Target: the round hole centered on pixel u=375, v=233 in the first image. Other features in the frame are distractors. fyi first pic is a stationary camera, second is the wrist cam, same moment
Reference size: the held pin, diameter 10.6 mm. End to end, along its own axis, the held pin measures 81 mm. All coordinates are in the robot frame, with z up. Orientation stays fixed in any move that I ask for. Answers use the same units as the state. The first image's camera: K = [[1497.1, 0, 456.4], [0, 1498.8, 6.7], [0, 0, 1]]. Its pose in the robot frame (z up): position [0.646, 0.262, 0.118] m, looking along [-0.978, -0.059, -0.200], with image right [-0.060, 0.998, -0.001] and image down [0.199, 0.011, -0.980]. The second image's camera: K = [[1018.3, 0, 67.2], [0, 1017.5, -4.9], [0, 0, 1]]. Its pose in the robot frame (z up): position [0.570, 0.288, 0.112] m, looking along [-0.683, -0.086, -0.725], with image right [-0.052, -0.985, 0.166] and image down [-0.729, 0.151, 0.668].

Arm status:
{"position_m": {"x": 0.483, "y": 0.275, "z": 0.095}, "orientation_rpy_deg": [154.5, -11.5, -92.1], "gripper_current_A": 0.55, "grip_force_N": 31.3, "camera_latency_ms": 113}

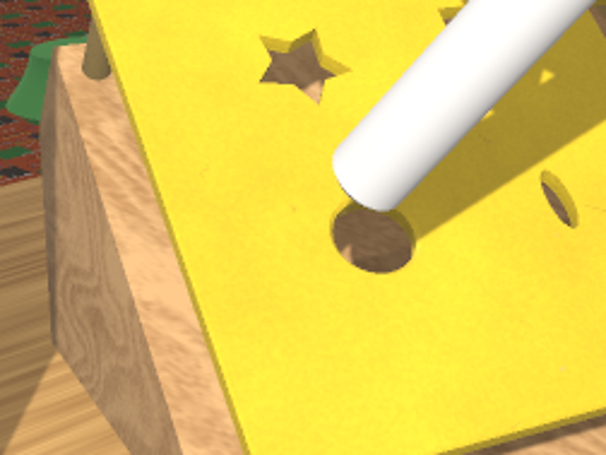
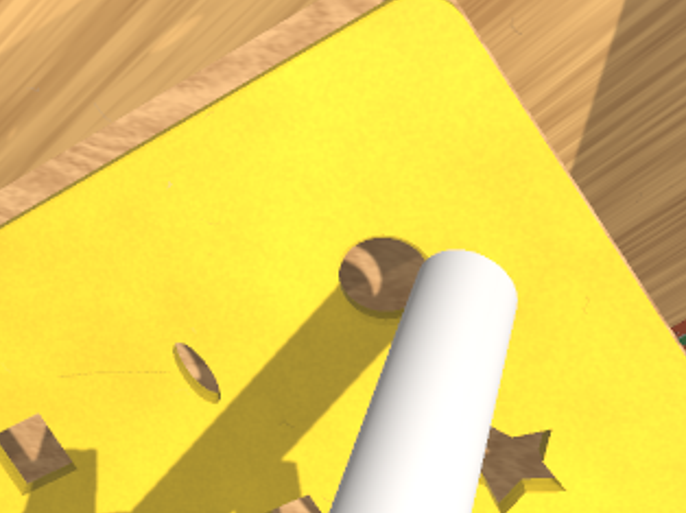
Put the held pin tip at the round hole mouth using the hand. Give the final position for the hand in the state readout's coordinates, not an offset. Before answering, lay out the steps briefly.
Now at {"x": 0.483, "y": 0.275, "z": 0.095}
Move by {"x": -0.027, "y": -0.001, "z": -0.017}
x: 0.483 - 0.027 = 0.456
y: 0.275 - 0.001 = 0.274
z: 0.095 - 0.017 = 0.078
Answer: {"x": 0.456, "y": 0.274, "z": 0.078}

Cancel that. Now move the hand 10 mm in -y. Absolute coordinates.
{"x": 0.483, "y": 0.265, "z": 0.095}
